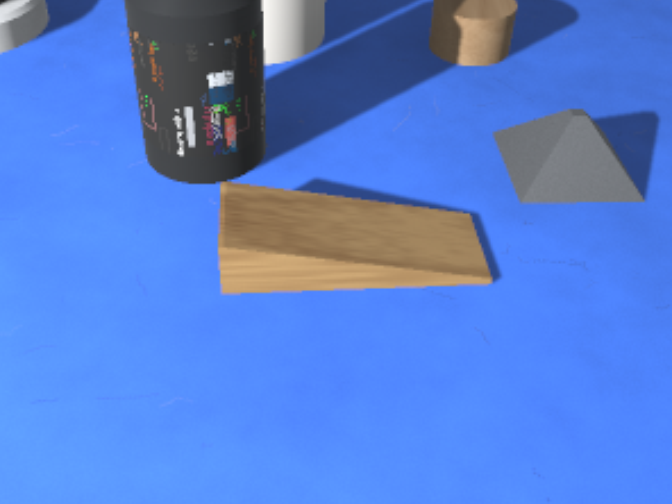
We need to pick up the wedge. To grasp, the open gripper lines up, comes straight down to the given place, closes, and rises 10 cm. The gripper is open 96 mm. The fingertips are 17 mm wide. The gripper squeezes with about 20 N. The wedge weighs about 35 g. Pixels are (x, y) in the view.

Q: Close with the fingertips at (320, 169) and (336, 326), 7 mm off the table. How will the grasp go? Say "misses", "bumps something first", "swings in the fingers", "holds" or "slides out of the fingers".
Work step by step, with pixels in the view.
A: Way in: clear.
The fingers overlap it by 10 mm from their tips.
Width at the pads: 40 mm
Once gripped, the pads press on it head-on.
Weight: about 35 g
Center of mass: (319, 240), 3 mm horizontally from the middle of where it's gripped
The pads can hold that.
Answer: holds
